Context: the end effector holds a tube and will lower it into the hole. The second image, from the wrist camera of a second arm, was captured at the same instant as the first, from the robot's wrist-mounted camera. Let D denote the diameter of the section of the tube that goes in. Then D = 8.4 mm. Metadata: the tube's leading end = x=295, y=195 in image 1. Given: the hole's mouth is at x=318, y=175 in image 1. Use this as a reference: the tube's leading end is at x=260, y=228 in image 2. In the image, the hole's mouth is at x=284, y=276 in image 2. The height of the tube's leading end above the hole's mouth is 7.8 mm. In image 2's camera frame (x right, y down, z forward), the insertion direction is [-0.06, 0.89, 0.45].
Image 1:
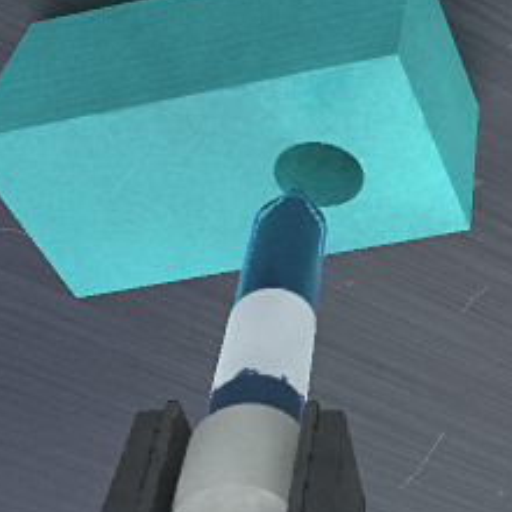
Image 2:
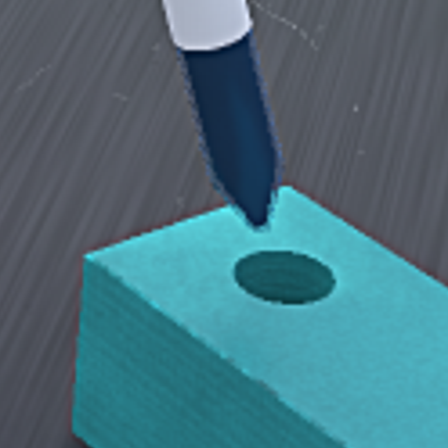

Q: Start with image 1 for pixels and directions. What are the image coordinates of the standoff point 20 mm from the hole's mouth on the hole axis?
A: x=290, y=300
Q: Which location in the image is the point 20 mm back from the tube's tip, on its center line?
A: x=278, y=292
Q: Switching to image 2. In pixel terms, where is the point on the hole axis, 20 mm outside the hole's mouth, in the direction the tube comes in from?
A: x=302, y=124
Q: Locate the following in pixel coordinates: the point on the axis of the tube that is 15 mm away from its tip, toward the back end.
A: x=232, y=114
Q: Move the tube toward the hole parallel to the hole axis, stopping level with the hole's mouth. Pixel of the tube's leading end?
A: x=254, y=287
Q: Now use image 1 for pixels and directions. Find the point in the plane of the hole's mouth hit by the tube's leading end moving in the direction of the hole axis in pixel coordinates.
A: x=307, y=150
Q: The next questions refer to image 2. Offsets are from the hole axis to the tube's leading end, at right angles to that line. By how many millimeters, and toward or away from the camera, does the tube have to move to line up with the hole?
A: 3.1 mm away from the camera.
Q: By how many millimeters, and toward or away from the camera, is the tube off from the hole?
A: 3.1 mm toward the camera.
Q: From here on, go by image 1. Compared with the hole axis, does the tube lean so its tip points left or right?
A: Left
